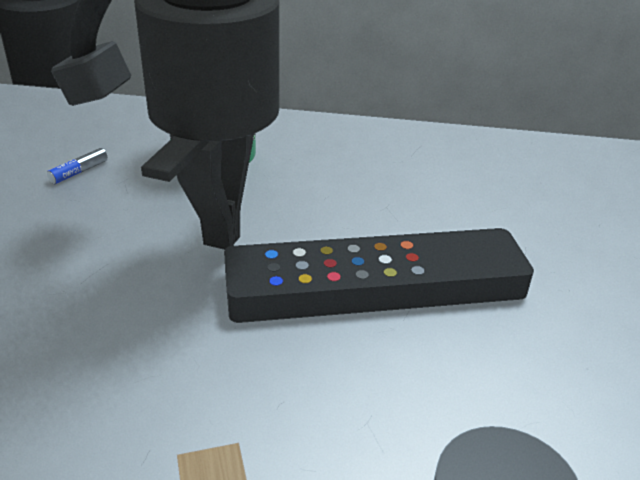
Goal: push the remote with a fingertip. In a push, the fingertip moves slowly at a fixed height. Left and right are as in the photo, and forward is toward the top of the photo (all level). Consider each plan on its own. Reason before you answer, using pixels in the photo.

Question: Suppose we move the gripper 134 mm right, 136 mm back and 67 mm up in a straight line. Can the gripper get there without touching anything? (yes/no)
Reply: Path of the gripper's tip: (222, 240) to (511, 316)
Height above the table: 7 mm to 75 mm
After 10 mm, a finger hits the remote at (238, 245).
Answer: no

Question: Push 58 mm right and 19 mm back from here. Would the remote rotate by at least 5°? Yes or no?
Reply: Center of mass: (377, 272)
Path: (222, 240) to (317, 262)
Looking along the push, its line passes 1 mm right of the center of mass.
The fingertip meets that side 63° from head-on, so it slides along it, and the force ends up right of the center of mass.
That turns it counterclockwise.
Answer: Yes

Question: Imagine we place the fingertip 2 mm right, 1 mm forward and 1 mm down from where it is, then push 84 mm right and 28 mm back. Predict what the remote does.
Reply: Center of mass: (377, 272)
Path: (225, 241) to (364, 273)
The line of the push goes through the center of mass.
The fingertip meets that side 63° from head-on, so it slides along it, and the force ends up right of the center of mass.
That turns it counterclockwise.
Answer: It slides, and turns counterclockwise by about 20° (seen from above).

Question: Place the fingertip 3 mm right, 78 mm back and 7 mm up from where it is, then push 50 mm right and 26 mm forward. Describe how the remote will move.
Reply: Center of mass: (377, 272)
Path: (210, 319) to (307, 289)
Looking along the push, its line passes 1 mm right of the center of mass.
The fingertip meets that side 71° from head-on, so it slides along it, and the force ends up left of the center of mass.
That turns it clockwise.
Answer: It slides, and turns clockwise by about 10° (seen from above).

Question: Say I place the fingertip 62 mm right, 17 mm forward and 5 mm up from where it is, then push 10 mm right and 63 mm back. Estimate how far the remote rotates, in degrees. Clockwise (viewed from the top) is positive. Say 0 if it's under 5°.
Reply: Center of mass: (377, 272)
Path: (323, 221) to (342, 285)
Looking along the push, its line passes 23 mm right of the center of mass.
Pushing on the right turns it counterclockwise.
Answer: -29

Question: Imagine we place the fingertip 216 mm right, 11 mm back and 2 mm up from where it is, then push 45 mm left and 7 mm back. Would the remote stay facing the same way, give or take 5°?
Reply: Center of mass: (377, 272)
Path: (577, 258) to (505, 263)
Looking along the push, its line passes 1 mm left of the center of mass.
That leaves almost no lever to turn it.
Answer: Yes.
